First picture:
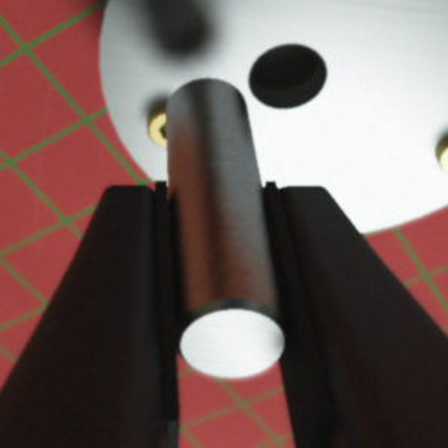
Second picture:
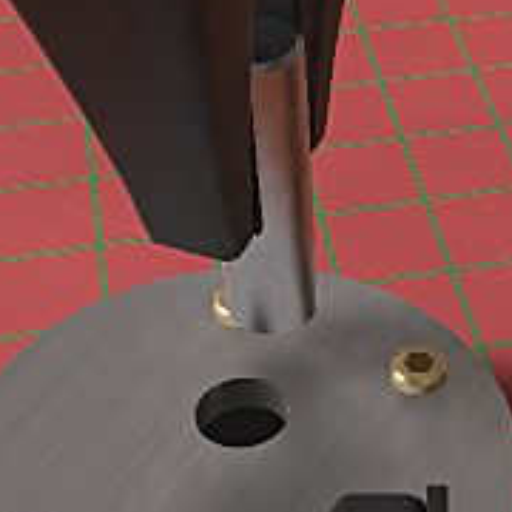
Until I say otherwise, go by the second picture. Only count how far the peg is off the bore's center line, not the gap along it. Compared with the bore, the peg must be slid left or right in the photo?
Left

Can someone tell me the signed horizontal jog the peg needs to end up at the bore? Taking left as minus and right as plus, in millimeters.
-5 mm

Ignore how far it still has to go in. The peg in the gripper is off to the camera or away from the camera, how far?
Away from the camera, 10 mm.

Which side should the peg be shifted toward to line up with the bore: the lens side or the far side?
the lens side
